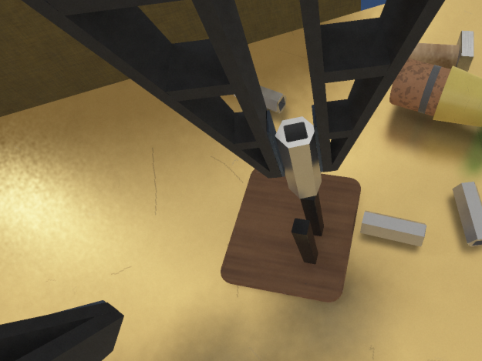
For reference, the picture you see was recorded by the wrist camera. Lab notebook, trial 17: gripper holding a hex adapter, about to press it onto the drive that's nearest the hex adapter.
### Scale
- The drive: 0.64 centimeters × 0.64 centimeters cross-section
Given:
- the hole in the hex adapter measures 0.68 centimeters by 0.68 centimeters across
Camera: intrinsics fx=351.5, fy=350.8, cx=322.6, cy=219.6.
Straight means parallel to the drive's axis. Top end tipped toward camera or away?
away
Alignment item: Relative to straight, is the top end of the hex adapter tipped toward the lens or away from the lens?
The top end is tipped 3.1° away from the lens.
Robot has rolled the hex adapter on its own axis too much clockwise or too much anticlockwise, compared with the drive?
anticlockwise
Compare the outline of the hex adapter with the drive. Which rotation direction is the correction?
Clockwise
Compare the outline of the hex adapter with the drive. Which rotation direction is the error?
Counterclockwise
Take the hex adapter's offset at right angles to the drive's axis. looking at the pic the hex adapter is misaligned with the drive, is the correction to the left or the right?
to the right
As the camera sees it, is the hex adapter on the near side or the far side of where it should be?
the near side
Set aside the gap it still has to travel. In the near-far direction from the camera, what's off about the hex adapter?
It's too near the camera.
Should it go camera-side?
No.
